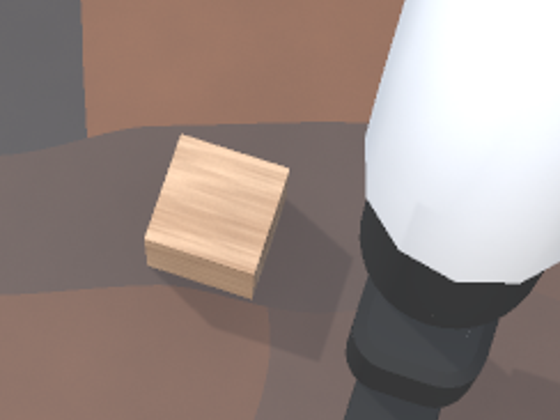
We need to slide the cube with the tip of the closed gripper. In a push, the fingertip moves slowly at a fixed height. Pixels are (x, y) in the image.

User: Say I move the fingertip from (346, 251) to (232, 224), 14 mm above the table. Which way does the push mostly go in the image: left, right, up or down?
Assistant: left

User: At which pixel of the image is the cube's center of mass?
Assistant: (217, 218)

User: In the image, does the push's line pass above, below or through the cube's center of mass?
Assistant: Through it

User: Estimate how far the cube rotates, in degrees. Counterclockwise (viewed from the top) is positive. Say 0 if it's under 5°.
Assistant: 0
